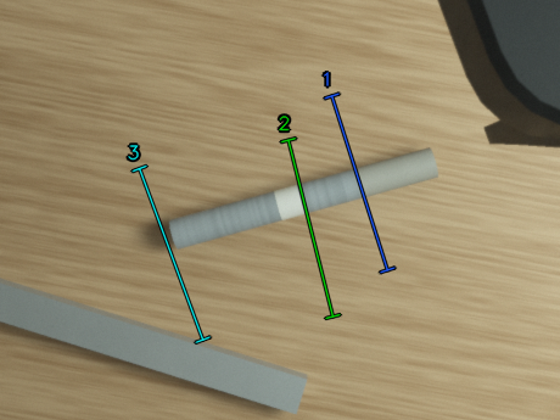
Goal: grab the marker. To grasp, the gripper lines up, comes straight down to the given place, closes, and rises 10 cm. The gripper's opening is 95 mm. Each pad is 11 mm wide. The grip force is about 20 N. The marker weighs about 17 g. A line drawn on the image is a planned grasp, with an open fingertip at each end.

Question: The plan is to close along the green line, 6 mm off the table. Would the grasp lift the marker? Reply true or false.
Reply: true
